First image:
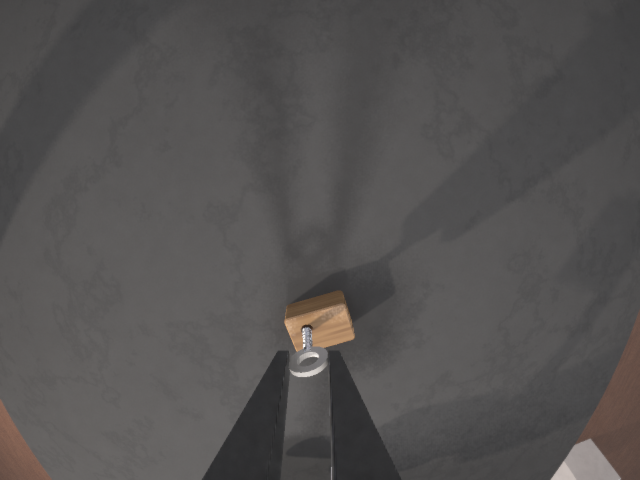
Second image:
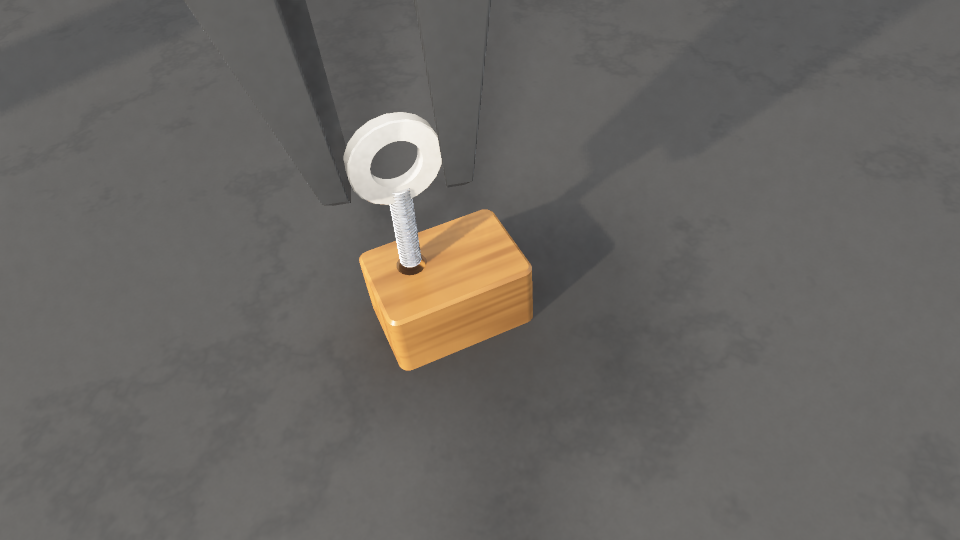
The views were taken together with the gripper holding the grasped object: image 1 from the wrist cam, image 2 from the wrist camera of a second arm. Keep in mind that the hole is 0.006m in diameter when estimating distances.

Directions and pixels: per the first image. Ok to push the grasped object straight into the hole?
Not yet. Tilt the grasped object's rear end 2° to the left, pivoting on its tip. Then push it straight in.

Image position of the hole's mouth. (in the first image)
(307, 329)

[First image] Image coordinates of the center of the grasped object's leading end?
(307, 330)

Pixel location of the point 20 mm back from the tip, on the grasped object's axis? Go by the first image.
(308, 351)

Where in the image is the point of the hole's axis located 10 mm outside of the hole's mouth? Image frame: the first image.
(306, 339)

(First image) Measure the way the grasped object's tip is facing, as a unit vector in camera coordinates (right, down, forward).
[-0.06, -0.27, 0.96]

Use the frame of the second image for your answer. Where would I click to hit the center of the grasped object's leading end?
(410, 260)

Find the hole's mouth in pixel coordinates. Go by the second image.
(411, 263)

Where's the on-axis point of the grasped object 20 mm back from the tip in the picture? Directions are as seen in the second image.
(399, 191)

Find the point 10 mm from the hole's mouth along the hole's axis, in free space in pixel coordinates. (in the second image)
(404, 232)

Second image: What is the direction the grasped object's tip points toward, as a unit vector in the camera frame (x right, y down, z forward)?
[0.04, 0.69, 0.72]

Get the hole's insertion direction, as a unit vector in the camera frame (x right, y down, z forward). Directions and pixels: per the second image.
[0.08, 0.68, 0.73]

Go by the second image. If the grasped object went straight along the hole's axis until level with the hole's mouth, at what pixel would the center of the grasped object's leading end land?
(411, 263)

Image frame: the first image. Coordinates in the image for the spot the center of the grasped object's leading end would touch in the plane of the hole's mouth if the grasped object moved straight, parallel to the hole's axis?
(307, 329)

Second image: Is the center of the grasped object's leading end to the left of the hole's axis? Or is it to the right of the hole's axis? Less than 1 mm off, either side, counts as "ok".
ok
